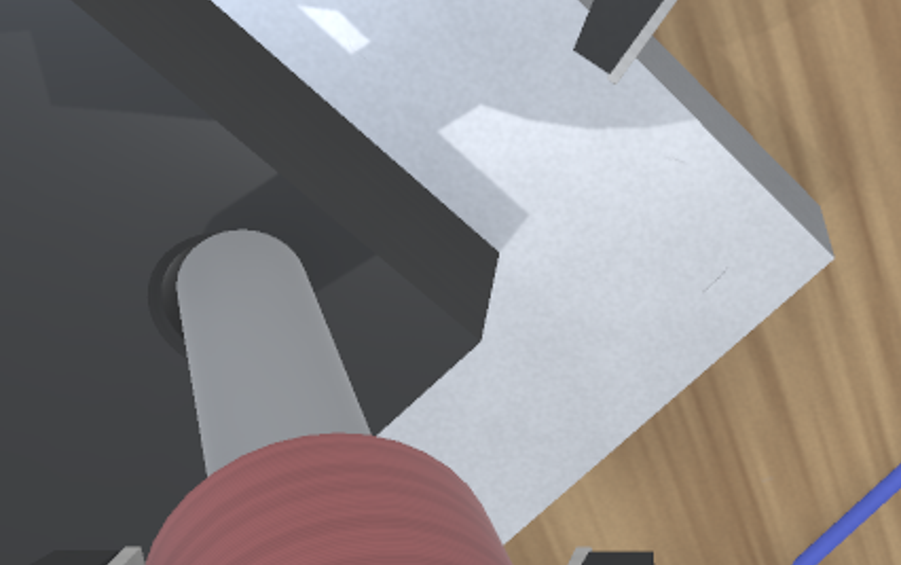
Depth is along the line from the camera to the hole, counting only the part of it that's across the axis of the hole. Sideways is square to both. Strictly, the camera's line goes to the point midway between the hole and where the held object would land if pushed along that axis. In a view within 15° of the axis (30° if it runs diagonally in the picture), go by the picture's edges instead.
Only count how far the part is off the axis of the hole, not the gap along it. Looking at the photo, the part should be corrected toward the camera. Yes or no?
No

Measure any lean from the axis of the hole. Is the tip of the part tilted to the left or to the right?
The tip is tilted to the left.

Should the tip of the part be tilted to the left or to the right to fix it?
The tip should be tilted to the right.

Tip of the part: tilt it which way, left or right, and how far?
12° to the right

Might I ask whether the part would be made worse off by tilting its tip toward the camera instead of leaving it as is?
No
